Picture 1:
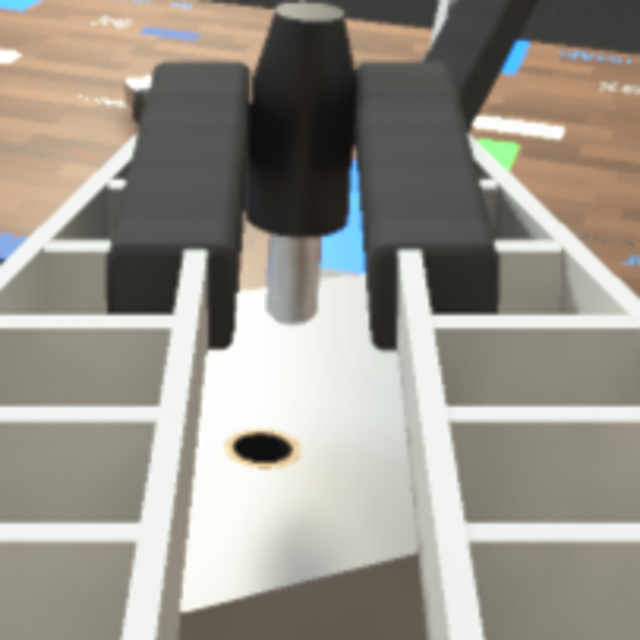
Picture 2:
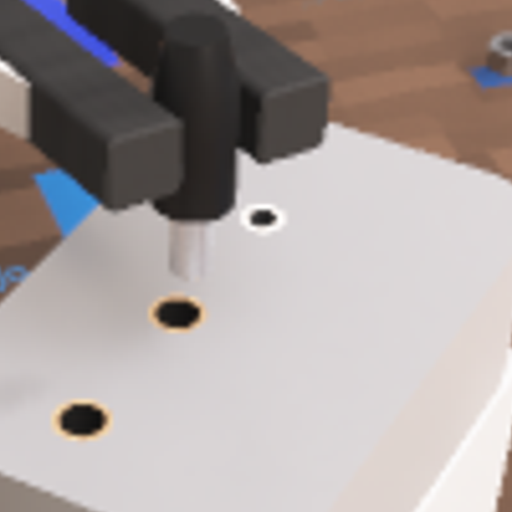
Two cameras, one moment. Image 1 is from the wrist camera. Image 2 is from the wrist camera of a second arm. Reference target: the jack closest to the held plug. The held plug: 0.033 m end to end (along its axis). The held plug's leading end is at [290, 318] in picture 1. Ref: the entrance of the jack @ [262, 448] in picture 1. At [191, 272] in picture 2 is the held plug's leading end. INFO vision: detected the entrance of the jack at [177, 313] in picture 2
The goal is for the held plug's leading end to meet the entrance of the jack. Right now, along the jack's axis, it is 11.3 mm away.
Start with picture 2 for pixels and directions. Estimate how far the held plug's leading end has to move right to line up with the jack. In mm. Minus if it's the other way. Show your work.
Leading end at [191, 272], jack at [177, 313]
Gap along the axis ≈ 11.3 mm
Pushed straight in, it lands at [189, 343]
Its miss has a component of 12.6 px right
Scale that way ≈ 7.51 px/mm
Offset = 12.6 / 7.51 = 1.7 mm
=> -1.7
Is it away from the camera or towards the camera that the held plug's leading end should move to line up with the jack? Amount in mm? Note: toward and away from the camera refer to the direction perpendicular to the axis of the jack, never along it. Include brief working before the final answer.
Picture 2: leading end at [191, 272], jack at [177, 313]
Picture 1: leading end at [290, 318], jack at [262, 448]
Let g be the gap along the axis, d the offset away from picture 2's camera, and s the offset to the right in picture 2
s ≈ 1.7 mm
In picture 2 it looks 5.1 mm out along the axis: 0.79 g + 0.61 d = 5.1
In picture 1 it looks 12.9 mm out along the axis: 0.87 g - 0.4 d + 0.27 s = 12.9
Solving: g = 11.4 mm, d = -6.4 mm
=> Away, 6.4 mm
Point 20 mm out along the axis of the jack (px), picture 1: [273, 262]
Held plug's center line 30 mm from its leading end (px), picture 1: [308, 38]
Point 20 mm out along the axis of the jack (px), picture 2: [179, 184]
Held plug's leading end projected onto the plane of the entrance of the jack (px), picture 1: [284, 419]
